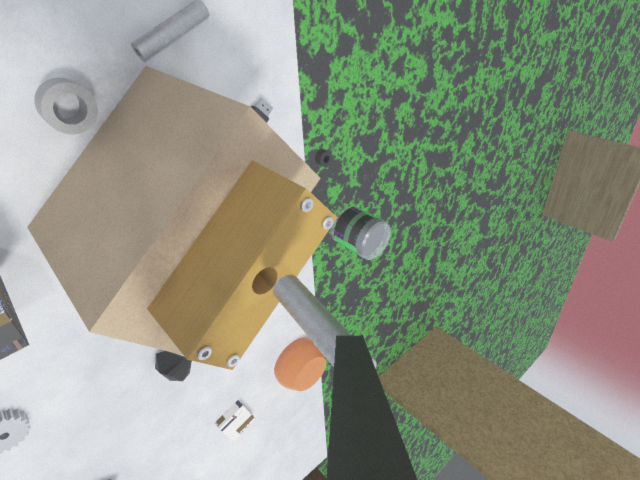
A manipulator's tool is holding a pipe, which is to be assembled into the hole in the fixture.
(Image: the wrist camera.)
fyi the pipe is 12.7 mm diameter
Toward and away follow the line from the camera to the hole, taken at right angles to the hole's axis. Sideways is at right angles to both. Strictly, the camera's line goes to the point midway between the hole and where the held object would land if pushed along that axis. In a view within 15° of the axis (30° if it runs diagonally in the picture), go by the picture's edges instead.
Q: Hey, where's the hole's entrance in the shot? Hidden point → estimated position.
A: (265, 280)
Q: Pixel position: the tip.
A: (285, 286)
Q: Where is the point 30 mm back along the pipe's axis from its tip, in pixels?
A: (324, 330)
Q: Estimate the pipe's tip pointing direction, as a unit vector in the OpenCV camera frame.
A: [-0.55, -0.49, 0.68]
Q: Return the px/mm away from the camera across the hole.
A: 1.4
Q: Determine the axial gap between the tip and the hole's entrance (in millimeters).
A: 16.3 mm
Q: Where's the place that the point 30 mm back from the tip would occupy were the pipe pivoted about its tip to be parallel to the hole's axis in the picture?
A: (332, 323)
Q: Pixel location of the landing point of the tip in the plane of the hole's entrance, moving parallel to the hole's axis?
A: (263, 269)
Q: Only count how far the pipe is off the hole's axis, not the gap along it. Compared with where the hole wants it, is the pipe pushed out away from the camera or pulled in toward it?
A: Pulled in
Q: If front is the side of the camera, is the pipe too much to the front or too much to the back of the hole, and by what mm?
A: Too much to the front, 5.6 mm.
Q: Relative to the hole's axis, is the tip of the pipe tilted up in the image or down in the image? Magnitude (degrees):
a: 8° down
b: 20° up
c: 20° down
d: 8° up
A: d
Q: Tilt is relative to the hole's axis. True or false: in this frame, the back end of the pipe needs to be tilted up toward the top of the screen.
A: True
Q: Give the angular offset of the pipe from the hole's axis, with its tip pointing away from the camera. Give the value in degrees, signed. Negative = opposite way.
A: +3
